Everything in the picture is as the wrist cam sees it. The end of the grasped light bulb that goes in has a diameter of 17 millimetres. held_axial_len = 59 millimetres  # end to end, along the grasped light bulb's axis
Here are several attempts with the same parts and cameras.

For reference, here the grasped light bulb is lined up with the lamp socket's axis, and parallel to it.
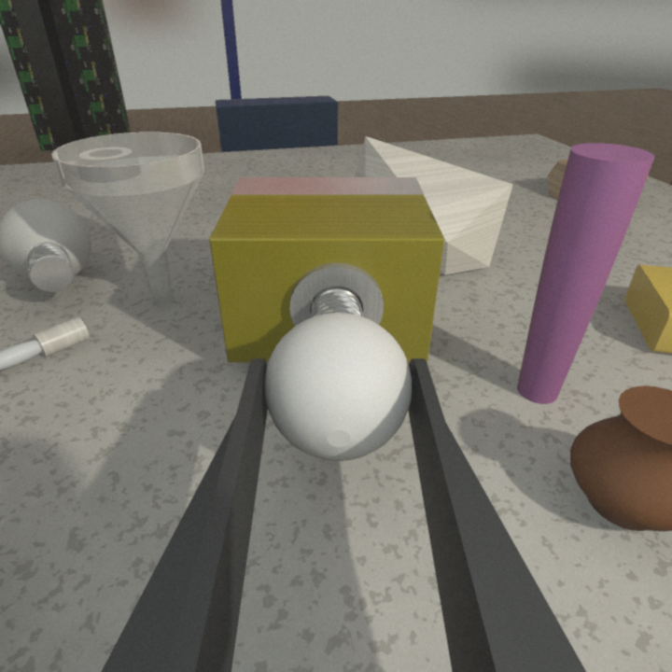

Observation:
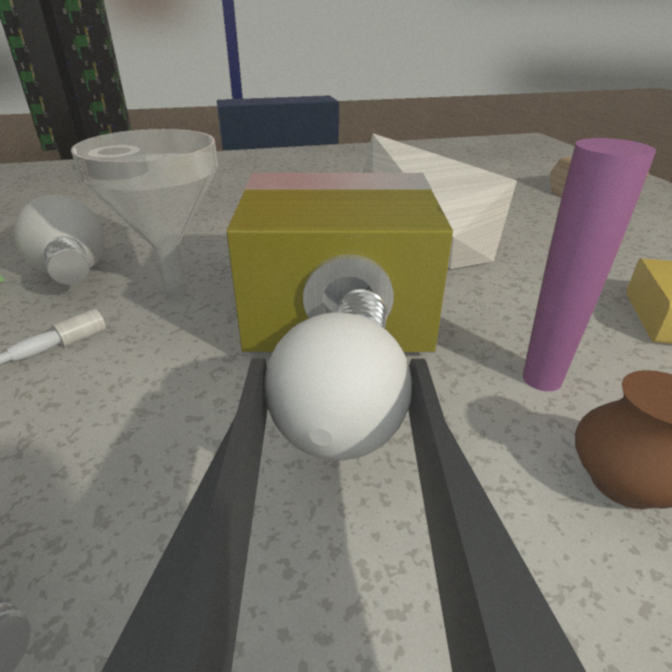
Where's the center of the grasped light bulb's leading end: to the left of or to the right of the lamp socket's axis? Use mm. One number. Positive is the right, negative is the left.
+5
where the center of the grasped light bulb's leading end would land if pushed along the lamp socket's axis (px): [361, 298]

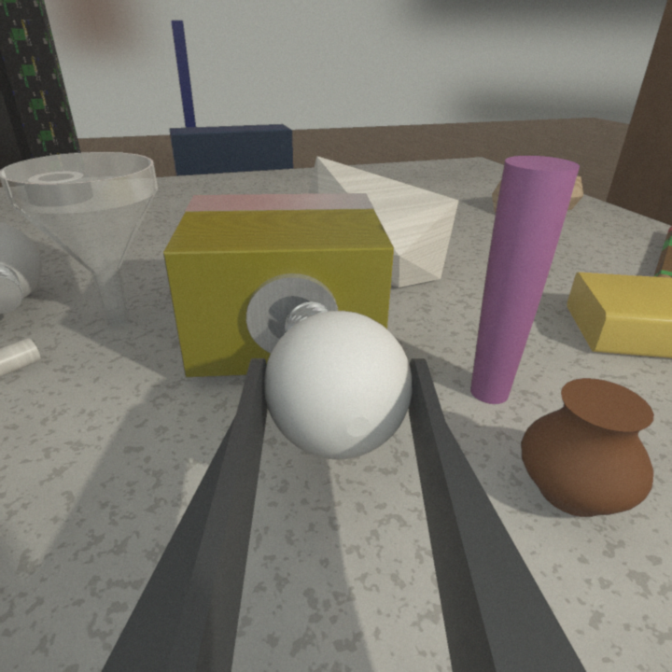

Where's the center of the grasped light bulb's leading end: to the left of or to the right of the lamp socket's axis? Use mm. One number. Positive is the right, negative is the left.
+5

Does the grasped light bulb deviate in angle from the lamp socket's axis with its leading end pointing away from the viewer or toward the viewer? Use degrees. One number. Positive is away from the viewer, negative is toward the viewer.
+5
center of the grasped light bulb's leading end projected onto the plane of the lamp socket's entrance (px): [308, 320]

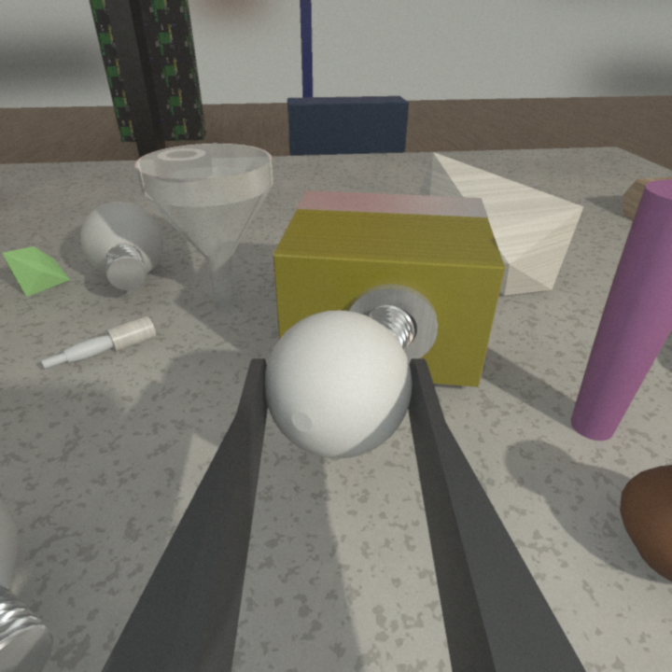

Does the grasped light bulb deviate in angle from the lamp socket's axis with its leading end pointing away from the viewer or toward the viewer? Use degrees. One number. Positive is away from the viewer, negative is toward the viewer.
+8
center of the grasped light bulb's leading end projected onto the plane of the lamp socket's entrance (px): [390, 323]

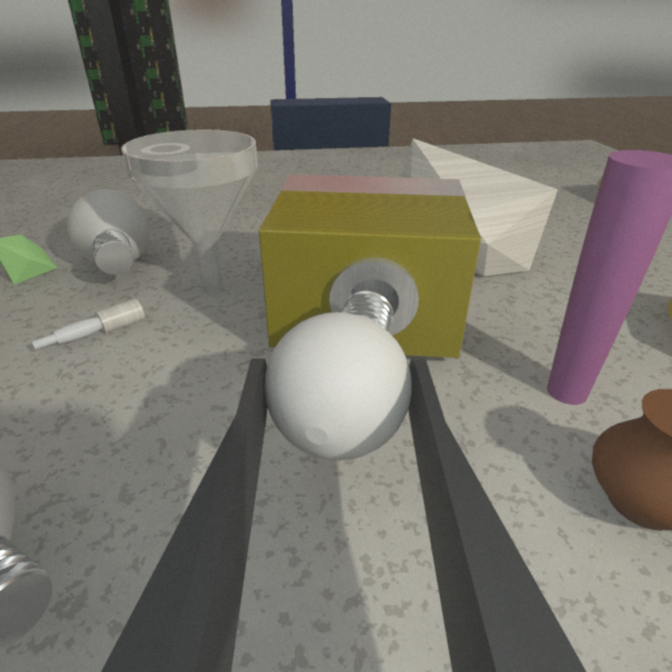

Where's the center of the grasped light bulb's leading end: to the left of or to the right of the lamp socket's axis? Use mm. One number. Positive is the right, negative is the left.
-1

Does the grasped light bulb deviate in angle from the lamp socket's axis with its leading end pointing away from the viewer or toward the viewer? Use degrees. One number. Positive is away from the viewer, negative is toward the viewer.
0
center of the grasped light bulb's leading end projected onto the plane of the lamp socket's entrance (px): [370, 296]

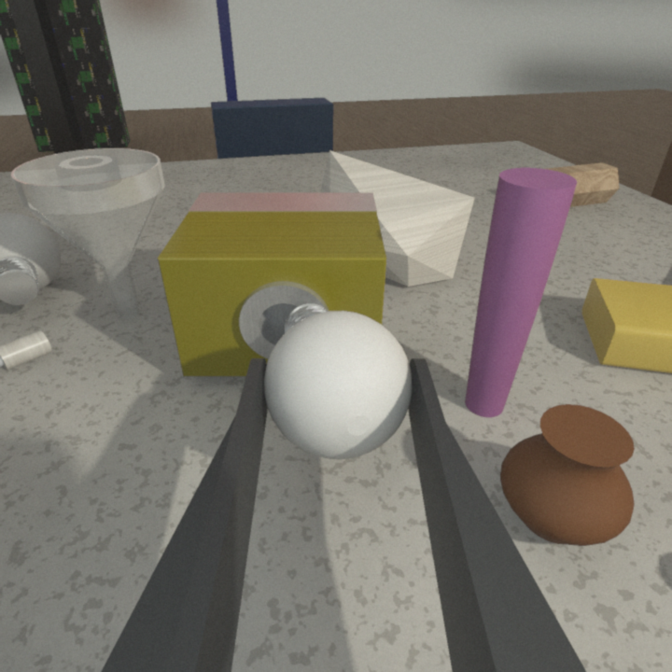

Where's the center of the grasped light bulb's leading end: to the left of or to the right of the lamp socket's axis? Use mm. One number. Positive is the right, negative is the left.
+8

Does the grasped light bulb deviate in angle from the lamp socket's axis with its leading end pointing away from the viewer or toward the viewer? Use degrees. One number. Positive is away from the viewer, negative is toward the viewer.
+11
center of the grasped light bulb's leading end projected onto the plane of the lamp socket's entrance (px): [308, 322]

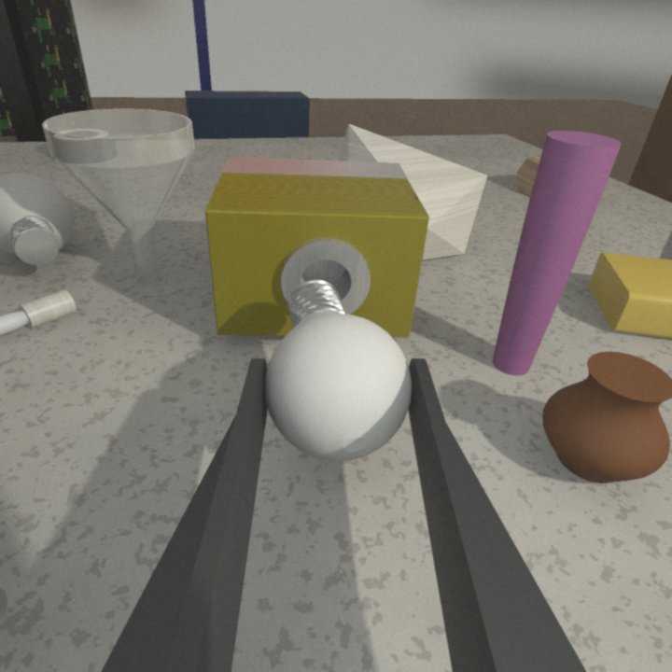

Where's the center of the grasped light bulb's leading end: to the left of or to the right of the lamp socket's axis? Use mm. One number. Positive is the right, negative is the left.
-5

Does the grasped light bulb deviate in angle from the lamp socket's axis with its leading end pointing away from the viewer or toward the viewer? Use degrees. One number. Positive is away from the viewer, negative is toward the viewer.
-7
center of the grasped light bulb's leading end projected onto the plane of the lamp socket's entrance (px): [312, 281]
